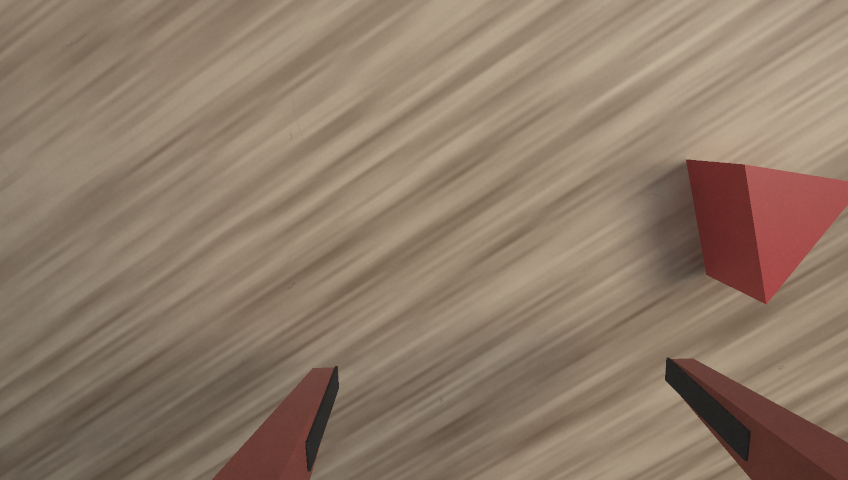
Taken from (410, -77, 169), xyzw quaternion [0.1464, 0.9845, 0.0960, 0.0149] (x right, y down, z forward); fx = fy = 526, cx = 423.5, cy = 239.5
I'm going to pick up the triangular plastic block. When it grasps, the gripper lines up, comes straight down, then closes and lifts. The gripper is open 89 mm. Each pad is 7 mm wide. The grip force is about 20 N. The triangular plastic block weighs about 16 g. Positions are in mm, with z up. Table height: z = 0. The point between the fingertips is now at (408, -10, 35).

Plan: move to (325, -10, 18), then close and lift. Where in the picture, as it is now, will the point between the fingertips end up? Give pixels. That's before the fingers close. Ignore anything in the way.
(766, 270)

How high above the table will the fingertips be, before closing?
18 mm

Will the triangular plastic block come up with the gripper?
Yes

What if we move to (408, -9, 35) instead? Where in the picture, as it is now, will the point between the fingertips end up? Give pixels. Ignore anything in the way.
(502, 375)

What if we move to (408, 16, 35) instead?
(525, 454)

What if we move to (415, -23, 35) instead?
(465, 337)

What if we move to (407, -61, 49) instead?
(457, 198)
